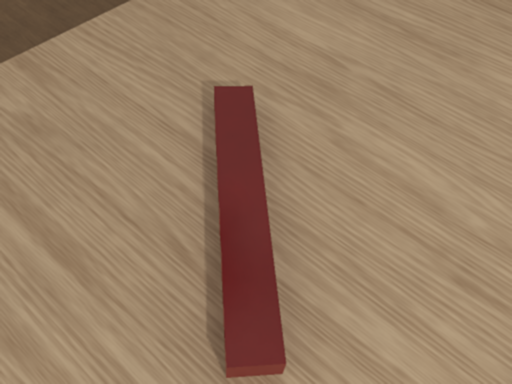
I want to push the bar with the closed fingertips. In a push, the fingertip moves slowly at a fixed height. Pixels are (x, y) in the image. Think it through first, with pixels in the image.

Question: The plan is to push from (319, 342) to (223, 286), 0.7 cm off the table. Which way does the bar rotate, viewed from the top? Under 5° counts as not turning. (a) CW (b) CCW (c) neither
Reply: Center of mass: (242, 204)
Looking along the push, its line passes 5.3 cm left of the center of mass.
Pushing on the left turns it clockwise.
Answer: a
